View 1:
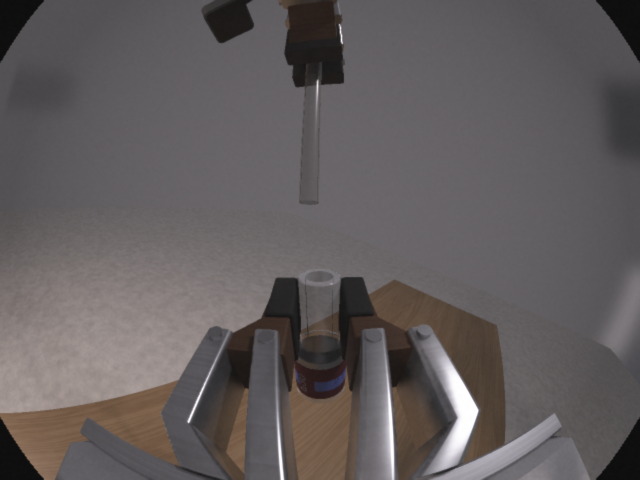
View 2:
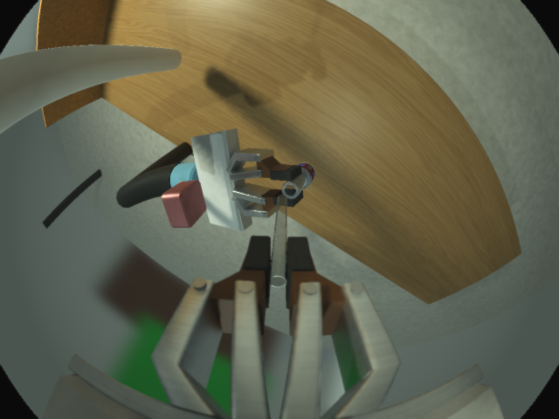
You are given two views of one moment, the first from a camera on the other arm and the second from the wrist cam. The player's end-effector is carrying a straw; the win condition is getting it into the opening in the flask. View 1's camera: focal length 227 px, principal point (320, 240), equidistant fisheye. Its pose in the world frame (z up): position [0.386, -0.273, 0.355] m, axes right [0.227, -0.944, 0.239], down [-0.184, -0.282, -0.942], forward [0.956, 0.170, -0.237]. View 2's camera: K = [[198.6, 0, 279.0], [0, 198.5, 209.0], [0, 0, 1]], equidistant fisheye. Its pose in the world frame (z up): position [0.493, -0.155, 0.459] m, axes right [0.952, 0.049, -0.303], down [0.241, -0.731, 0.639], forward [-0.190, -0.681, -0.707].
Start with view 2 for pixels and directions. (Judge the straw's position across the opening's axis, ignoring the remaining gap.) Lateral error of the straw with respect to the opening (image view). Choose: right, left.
Right
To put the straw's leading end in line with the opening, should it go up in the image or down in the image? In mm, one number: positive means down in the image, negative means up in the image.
+4
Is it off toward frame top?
Yes
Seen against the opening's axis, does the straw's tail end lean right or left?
right
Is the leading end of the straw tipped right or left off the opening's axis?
left
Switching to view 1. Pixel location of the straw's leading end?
(308, 202)
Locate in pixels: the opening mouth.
(319, 276)
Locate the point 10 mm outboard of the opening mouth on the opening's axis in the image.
(318, 250)
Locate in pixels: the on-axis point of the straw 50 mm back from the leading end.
(312, 92)
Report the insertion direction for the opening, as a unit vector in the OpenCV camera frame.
[0.01, 0.97, 0.24]
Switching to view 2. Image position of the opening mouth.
(290, 190)
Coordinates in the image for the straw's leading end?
(282, 198)
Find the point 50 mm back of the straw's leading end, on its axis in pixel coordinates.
(280, 236)
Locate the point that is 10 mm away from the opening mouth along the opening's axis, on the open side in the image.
(286, 194)
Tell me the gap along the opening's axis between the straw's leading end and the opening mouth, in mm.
27 mm
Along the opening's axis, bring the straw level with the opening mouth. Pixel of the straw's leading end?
(292, 187)
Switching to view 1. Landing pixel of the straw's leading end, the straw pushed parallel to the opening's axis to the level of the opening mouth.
(310, 274)
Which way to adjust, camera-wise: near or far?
Near.
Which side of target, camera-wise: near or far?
Far.
